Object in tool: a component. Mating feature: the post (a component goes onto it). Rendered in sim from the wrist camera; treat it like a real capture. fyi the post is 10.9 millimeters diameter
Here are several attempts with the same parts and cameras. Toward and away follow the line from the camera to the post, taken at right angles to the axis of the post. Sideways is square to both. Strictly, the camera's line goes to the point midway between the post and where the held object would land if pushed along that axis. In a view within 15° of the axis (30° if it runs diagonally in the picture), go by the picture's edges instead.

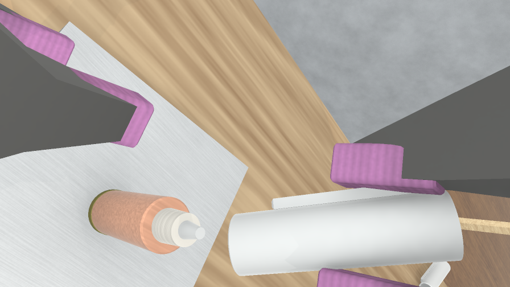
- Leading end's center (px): (238, 244)
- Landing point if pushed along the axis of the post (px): (193, 233)
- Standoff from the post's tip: 18.9 mm

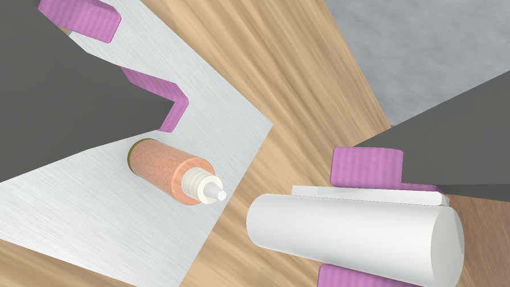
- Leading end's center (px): (265, 220)
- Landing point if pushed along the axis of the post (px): (217, 195)
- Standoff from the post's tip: 24.7 mm

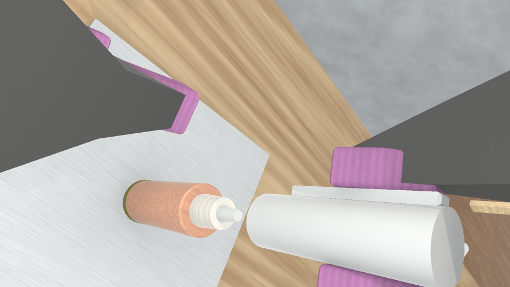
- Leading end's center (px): (265, 220)
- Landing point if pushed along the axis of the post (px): (238, 215)
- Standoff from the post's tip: 12.0 mm

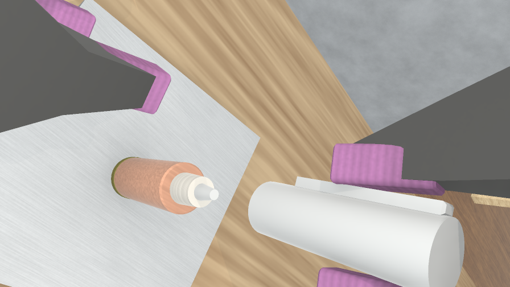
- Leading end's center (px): (268, 207)
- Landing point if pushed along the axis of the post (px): (224, 198)
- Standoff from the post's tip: 20.0 mm

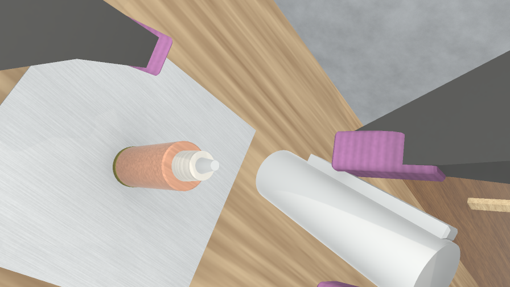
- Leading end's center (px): (277, 174)
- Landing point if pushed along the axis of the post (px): (222, 173)
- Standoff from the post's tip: 24.8 mm

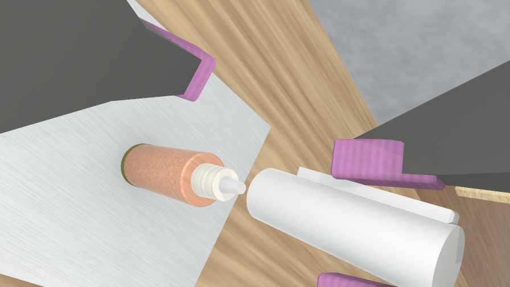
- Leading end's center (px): (265, 193)
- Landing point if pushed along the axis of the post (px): (241, 188)
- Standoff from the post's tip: 9.8 mm

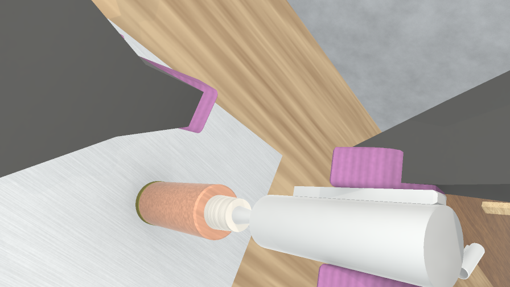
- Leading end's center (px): (269, 221)
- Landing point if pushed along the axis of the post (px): (253, 218)
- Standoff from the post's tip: 6.6 mm

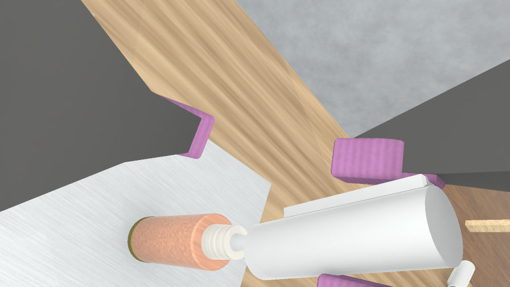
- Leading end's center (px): (263, 251)
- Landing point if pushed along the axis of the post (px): (244, 250)
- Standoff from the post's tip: 7.7 mm
